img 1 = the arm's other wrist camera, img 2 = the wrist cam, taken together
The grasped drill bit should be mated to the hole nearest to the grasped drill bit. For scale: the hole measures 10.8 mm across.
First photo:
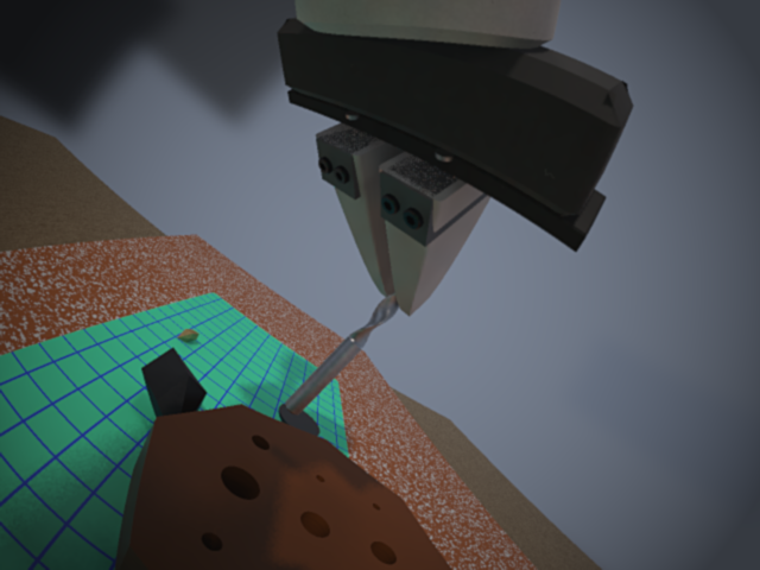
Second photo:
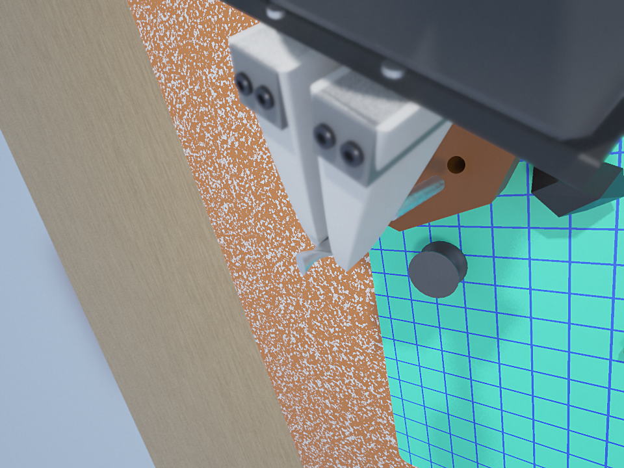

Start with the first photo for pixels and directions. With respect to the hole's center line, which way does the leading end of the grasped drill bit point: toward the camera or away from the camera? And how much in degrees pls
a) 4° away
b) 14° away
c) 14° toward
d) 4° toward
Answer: d

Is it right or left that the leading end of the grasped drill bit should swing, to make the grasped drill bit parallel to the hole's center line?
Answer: Right

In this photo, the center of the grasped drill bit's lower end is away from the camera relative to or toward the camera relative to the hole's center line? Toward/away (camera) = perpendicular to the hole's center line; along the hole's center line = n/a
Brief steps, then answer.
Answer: The first photo: leading end at [290, 409], hole at [260, 442]
The second photo: leading end at [437, 183], hole at [456, 164]
Let g be the gap along the axis, d the offset away from the first photo's camera, and s the offset to the right in the first photo
s ≈ 2.4 mm
In the first photo it looks 23.3 mm out along the axis: 0.84 g + 0.55 d = 23.3
In the second photo it looks 3.2 mm across the axis (down is positive): 0.79 d - 0.61 s = 3.2
Solving: g = 23.9 mm, d = 5.9 mm
=> Away
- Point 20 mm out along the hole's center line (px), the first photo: [279, 416]
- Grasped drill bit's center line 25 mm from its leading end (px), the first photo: [323, 375]
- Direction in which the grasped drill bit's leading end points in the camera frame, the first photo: [-0.68, 0.72, -0.12]
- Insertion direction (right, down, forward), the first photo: [-0.59, 0.81, -0.05]
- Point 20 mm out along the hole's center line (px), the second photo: [444, 171]
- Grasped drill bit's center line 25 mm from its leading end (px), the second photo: [414, 196]
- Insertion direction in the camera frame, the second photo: [0.60, -0.33, 0.73]
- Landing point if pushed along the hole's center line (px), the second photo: [451, 174]
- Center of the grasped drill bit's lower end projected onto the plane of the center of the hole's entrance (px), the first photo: [267, 440]

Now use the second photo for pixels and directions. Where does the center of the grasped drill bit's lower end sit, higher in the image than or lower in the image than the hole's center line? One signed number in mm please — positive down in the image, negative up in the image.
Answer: +5.9
